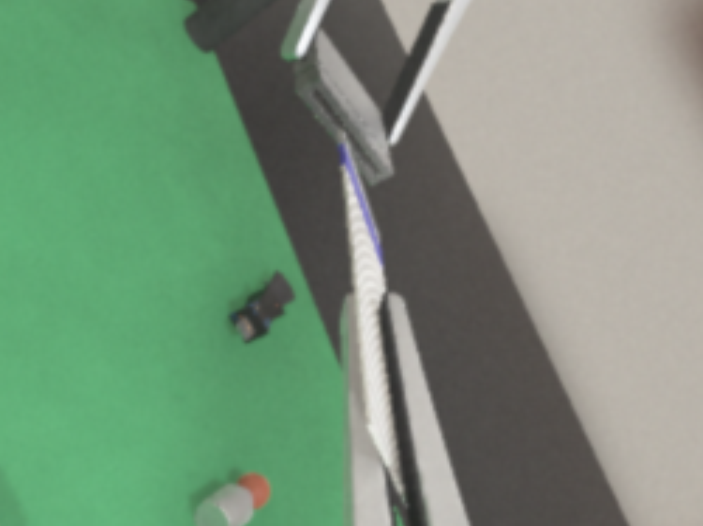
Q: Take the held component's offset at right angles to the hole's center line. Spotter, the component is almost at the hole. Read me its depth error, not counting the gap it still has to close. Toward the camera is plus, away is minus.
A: +4.8 mm
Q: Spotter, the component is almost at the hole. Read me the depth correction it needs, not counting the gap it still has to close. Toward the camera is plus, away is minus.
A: -4.8 mm
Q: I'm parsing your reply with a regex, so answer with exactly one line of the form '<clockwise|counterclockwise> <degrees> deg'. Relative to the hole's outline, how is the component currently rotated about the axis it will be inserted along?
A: clockwise 15 deg
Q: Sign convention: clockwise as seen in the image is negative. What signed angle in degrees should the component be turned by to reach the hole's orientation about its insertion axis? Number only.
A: 15
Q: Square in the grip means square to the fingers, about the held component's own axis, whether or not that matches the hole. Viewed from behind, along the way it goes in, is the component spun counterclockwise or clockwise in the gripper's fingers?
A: counterclockwise
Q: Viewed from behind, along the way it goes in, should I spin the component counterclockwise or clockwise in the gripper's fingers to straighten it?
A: clockwise
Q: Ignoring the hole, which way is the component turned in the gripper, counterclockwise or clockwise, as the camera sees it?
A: It's turned counterclockwise in the gripper.
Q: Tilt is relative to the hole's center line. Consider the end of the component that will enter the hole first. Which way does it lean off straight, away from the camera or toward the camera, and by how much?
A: Away from the camera, 2°
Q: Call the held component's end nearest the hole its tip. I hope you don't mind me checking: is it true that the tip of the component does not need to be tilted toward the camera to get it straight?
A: No
